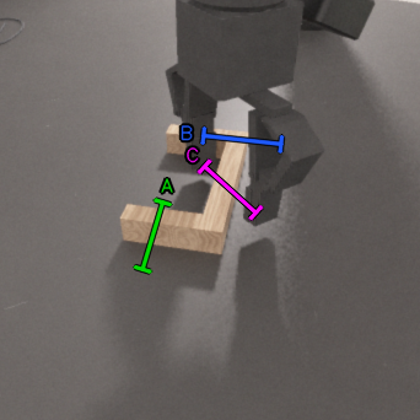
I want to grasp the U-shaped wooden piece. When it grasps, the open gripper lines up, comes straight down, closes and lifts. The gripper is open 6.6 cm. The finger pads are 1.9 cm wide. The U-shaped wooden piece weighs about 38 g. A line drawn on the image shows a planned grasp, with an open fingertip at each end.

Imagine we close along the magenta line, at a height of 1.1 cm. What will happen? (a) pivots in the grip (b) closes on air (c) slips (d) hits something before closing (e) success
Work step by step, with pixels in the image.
Open fingertips: (204, 166) and (255, 212)
Way in: clear.
The fingers overlap it by 0.8 cm from their tips.
Width at the pads: 4.2 cm
Once gripped, the pads press on it head-on.
Weight: about 38 g
Center of mass: (206, 181), 1.5 cm horizontally from the middle of where it's gripped
The pads can hold that.
Answer: e
